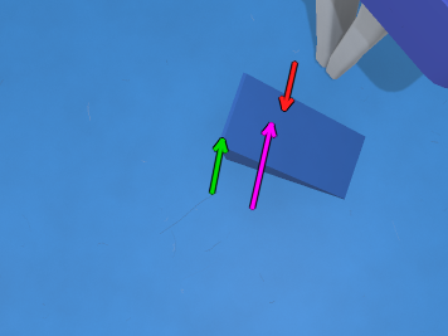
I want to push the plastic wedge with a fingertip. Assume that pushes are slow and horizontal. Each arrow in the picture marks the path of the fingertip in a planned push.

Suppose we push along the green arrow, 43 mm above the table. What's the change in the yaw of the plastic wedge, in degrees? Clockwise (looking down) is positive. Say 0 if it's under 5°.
18
